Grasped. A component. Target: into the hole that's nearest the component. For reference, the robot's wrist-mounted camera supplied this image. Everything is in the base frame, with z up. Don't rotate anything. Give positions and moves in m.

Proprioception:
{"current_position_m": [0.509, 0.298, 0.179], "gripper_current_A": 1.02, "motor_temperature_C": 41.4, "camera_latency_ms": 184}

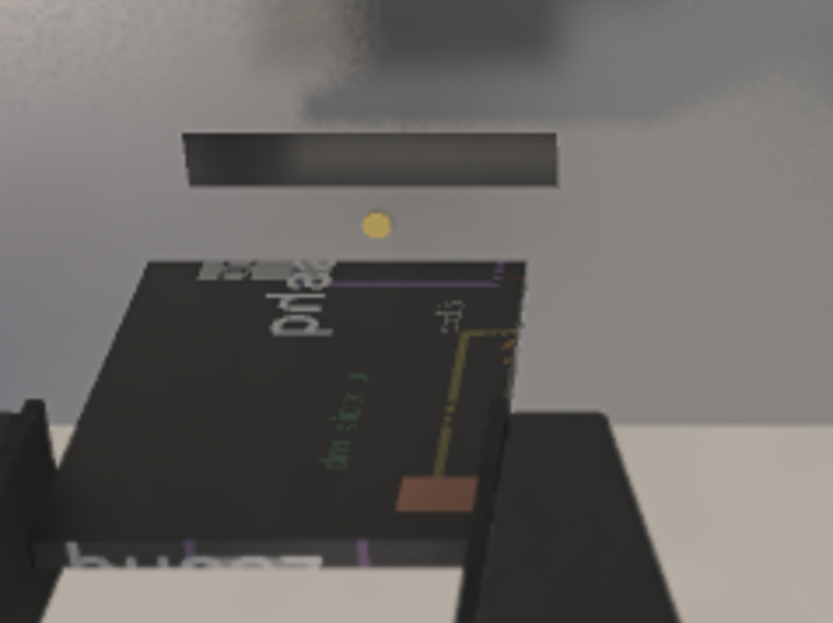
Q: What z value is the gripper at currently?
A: 0.179 m
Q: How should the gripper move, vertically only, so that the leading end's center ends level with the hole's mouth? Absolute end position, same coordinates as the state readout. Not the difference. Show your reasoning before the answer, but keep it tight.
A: Now at [0.509, 0.298, 0.179]
Move by [0.000, 0.000, -0.018]
x: 0.509 + 0.000 = 0.509
y: 0.298 + 0.000 = 0.298
z: 0.179 - 0.018 = 0.161
Final answer: [0.509, 0.298, 0.161]
